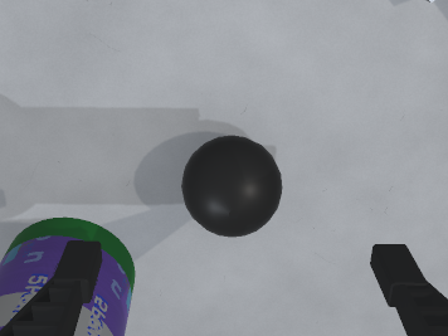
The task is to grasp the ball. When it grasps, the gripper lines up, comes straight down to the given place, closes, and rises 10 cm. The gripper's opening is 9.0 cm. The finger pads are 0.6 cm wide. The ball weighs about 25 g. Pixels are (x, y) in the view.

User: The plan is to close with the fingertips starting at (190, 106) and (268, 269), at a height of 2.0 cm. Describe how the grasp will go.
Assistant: It's held firmly, and lifts cleanly.
